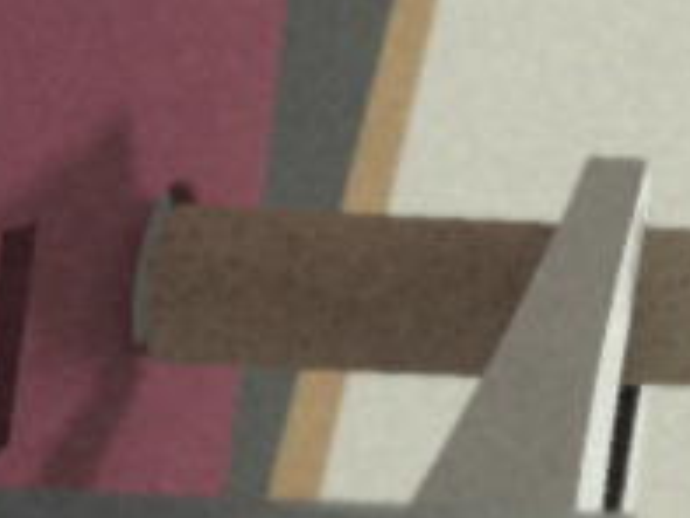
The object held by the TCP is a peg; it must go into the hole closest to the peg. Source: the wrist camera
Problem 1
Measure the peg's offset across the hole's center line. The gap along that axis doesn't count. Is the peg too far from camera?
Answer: No
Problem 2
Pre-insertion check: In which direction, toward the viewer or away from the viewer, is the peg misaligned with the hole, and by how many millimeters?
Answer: Toward the viewer, 4.8 mm
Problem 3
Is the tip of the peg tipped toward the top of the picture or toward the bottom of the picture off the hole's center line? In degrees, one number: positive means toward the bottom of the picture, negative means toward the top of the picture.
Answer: 3
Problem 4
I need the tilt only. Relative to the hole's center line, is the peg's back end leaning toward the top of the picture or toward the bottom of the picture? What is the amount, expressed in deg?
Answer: up, 3°
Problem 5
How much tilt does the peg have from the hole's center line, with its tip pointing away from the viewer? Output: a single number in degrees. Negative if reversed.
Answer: 3
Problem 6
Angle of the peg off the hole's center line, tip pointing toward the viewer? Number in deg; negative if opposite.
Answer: -3
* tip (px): (174, 283)
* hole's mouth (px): (169, 268)
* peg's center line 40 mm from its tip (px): (620, 303)
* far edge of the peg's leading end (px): (202, 285)
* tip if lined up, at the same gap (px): (193, 270)
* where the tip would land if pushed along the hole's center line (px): (149, 281)
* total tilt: 4°
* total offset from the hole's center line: 4.9 mm
